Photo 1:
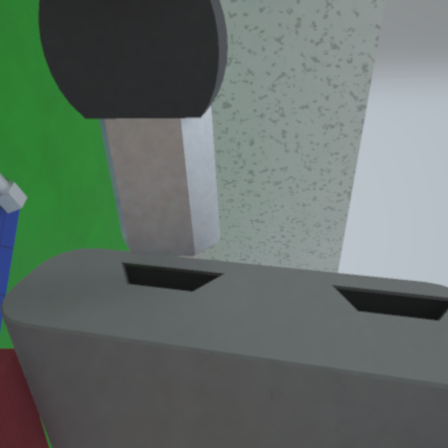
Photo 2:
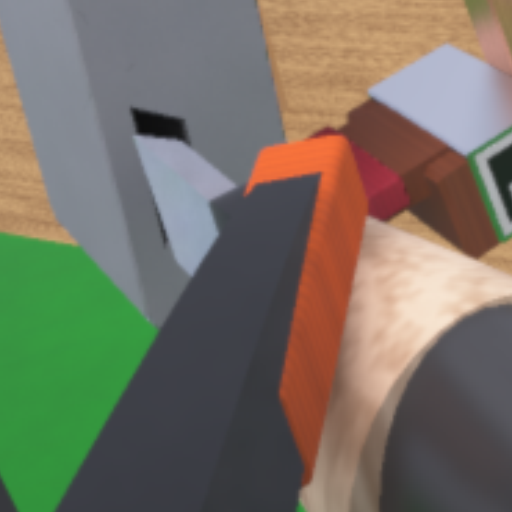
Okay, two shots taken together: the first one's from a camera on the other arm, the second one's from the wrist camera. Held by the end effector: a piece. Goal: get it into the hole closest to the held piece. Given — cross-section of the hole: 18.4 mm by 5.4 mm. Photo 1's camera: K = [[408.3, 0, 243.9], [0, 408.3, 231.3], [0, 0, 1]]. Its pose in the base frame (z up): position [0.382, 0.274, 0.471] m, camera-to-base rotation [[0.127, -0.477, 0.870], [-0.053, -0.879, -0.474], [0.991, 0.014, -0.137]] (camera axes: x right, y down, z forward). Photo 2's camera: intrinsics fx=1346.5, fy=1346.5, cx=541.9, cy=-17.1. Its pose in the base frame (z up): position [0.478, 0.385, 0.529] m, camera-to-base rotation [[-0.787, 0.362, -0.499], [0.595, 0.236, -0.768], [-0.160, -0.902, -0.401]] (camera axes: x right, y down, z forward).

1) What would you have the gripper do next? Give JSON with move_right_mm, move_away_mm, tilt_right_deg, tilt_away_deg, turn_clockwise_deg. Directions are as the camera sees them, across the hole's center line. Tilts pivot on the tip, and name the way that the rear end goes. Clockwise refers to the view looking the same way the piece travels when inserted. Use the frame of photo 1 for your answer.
{"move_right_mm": -0.8, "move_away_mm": -1.6, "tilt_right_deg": 1, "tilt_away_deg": -1, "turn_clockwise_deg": 5}
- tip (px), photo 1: [167, 247]
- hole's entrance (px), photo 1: [166, 277]
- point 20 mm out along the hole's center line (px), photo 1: [152, 168]
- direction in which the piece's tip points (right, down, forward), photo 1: [0.03, 0.88, 0.47]
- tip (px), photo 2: [172, 187]
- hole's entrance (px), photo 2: [171, 170]
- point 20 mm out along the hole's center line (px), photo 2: [237, 224]
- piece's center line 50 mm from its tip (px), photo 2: [377, 371]
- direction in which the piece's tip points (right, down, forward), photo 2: [-0.59, -0.22, 0.78]
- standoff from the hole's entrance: 5 mm
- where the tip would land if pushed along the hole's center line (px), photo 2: [157, 175]
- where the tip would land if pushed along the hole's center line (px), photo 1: [169, 271]
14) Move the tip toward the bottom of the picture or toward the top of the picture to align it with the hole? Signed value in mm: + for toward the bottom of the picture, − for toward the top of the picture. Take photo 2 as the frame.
0
